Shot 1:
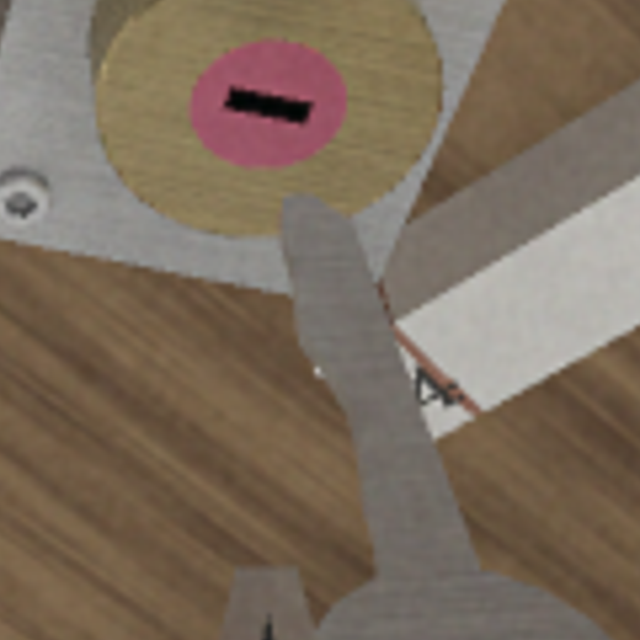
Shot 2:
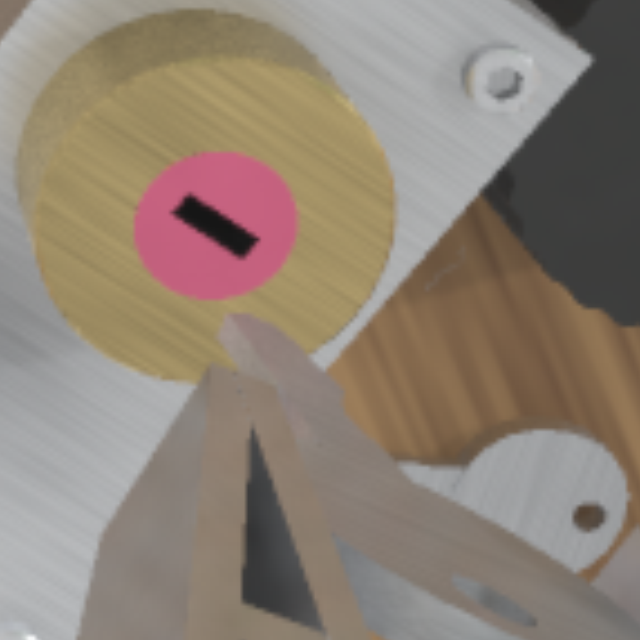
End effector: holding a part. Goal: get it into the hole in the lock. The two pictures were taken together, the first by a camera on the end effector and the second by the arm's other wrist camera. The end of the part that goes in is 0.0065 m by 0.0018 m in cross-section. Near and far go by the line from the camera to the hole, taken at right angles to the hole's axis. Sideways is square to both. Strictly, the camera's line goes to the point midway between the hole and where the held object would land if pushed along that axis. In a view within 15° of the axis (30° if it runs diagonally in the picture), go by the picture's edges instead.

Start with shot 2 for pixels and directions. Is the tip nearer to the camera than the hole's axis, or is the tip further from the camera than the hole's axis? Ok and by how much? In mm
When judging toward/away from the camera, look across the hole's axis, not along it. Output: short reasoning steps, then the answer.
Shot 2: tip at (256, 331), hole at (215, 226)
Shot 1: tip at (296, 202), hole at (267, 105)
Let g be the gap along the axis, d the offset away from shot 2's camera, and s the offset to the right in shot 2
s ≈ -0.7 mm
In shot 2 it looks 7.6 mm out along the axis: 0.5 g + 0.87 d = 7.6
In shot 1 it looks 7.4 mm out along the axis: 0.57 g - 0.69 d + 0.45 s = 7.4
Solving: g = 14.2 mm, d = 0.6 mm
Final answer: 0.6 mm further
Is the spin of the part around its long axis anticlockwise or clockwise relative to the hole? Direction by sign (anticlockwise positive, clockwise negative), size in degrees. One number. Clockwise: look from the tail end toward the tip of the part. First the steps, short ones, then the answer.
Across its tip, its midline runs from (251, 343) to (262, 319)
Matched to the hole, that would run from (249, 341) to (264, 320)
So it's rolled about 12° anticlockwise
Final answer: 12
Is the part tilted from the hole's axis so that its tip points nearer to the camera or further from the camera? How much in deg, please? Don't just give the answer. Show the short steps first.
If it were straight, the part would be seen about 33° from end-on
It's seen about 20° from end-on
Its tail end leans 33 - 20 = 13° nearer to the camera, so its tip points further from the camera
Final answer: 13° further
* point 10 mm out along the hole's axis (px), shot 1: (285, 179)
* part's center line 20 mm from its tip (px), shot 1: (374, 433)
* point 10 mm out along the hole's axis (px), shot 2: (248, 290)
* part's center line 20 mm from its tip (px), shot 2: (330, 428)
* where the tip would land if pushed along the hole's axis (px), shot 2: (209, 236)
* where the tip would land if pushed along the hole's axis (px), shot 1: (269, 96)
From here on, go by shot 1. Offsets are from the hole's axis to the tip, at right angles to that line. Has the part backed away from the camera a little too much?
No
